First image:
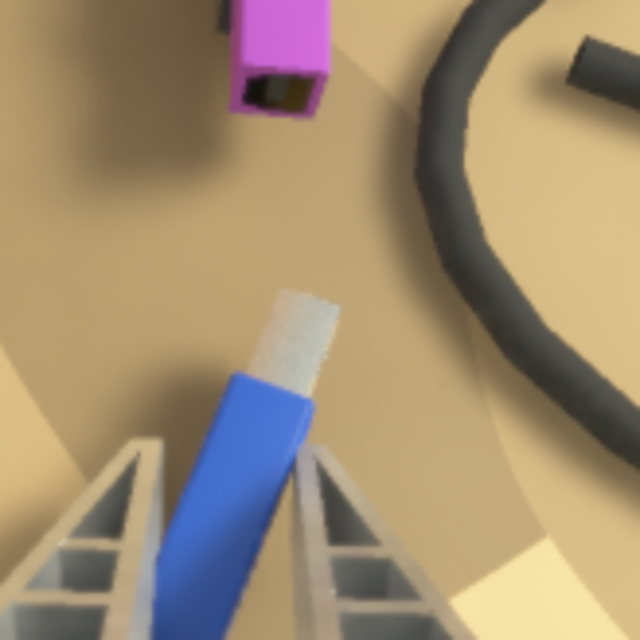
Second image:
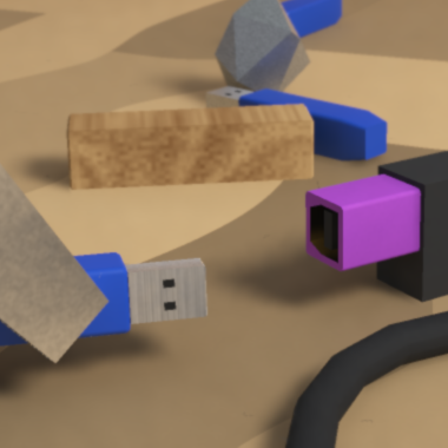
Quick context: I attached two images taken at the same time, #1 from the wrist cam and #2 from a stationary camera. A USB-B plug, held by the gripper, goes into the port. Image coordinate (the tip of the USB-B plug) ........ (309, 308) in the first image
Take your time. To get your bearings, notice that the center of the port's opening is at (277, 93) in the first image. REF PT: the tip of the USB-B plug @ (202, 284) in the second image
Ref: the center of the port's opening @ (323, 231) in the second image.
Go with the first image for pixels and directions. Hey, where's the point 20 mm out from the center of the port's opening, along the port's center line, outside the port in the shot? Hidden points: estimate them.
(274, 252)
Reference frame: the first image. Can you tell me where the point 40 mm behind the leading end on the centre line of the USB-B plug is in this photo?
(182, 624)
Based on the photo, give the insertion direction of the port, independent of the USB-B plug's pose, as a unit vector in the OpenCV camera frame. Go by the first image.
[0.02, -0.98, 0.19]
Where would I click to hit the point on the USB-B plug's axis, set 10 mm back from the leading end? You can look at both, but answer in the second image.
(137, 290)
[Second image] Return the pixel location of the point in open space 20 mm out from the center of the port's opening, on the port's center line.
(219, 256)
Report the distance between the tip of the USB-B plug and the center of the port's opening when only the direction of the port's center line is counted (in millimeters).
25.9 mm
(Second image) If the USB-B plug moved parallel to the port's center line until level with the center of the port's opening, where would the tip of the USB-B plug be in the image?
(339, 249)
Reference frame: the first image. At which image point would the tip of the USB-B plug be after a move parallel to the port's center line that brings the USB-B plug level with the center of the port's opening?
(311, 103)
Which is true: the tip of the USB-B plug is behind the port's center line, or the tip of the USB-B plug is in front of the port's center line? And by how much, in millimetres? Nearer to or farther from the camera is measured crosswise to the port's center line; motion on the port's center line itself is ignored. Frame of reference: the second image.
In front, 3.2 mm
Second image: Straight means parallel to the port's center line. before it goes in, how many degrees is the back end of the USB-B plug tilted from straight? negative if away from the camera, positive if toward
-18.2°
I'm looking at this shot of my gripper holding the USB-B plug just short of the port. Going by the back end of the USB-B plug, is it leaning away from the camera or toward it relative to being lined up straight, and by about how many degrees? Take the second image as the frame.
Away from the camera, 18.2°
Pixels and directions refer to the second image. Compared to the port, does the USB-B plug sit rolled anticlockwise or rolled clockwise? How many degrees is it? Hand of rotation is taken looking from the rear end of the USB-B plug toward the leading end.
Anticlockwise, 5.7°
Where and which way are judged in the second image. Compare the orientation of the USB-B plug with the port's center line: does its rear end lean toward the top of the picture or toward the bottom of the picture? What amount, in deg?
Up, 8.4°
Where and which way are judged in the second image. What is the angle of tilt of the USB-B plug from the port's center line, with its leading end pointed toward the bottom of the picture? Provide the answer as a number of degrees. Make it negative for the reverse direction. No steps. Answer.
8.4
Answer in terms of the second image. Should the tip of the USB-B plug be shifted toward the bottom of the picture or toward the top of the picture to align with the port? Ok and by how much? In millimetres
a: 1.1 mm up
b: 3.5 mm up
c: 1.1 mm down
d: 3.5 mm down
b
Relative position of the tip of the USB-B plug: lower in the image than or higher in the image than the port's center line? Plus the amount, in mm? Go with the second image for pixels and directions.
Lower, 3.5 mm
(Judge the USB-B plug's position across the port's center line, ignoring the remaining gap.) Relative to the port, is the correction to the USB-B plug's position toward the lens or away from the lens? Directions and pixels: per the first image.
Toward the lens
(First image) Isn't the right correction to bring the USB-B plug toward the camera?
Yes
